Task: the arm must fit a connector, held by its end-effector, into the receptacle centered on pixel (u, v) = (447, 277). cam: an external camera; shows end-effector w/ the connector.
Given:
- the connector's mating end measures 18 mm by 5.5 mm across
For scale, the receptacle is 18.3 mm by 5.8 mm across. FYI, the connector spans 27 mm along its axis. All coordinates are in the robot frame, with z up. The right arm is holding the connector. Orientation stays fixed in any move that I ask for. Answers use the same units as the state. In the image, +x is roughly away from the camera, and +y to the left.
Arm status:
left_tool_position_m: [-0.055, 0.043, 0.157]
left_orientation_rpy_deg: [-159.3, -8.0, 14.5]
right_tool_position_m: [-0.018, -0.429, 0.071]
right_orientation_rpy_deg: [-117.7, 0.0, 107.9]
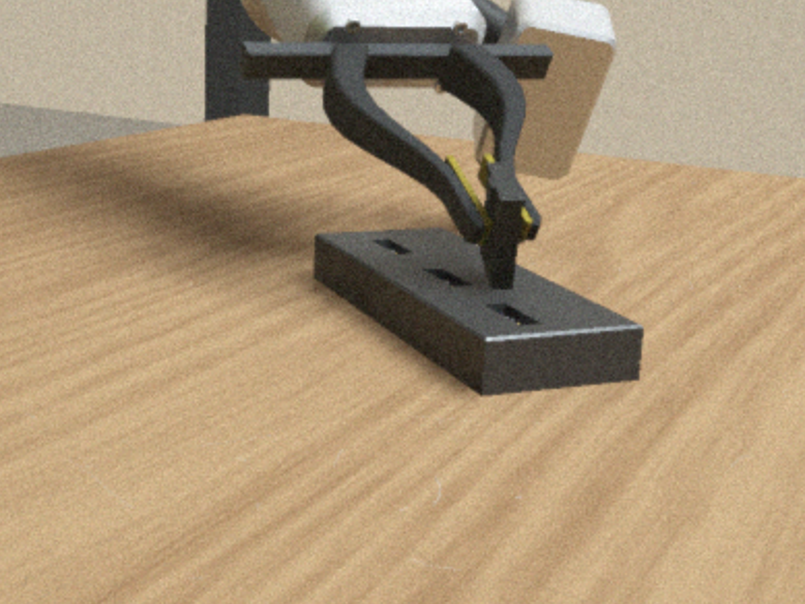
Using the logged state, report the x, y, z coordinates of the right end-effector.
[-0.018, -0.429, 0.071]
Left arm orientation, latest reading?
[-159.3, -8.0, 14.5]
